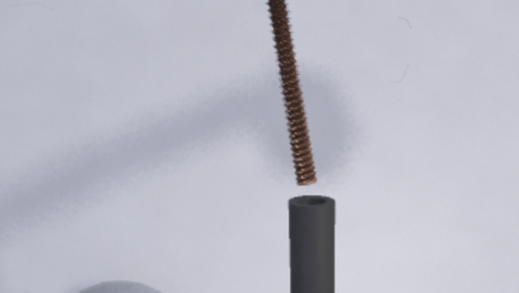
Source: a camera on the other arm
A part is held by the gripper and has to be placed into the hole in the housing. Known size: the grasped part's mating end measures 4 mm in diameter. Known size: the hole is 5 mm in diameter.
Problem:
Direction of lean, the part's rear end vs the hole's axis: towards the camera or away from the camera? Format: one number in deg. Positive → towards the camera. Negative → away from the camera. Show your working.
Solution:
If it were straight, the part would be seen about 77° from end-on
It's seen about 79° from end-on
Its rear end leans 79 - 77 = 2° away from the camera, so its leading end points towards the camera
Answer: -2
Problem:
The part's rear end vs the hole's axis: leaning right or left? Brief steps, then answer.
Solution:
Leading end at [307, 183]
20 mm back along its center line: [287, 63]
If it were straight, that would be at [305, 62]
The difference has a component of 18.6 px left
At about 5.98 px/mm, that's 18.6 / 5.98 = 3.1 mm
Its rear end leans asin(3.1 / 20) = 9° that way, so its leading end points right
Answer: left
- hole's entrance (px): [311, 200]
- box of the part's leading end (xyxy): [296, 180, 317, 185]
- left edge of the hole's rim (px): [297, 201]
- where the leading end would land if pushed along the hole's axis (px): [307, 198]
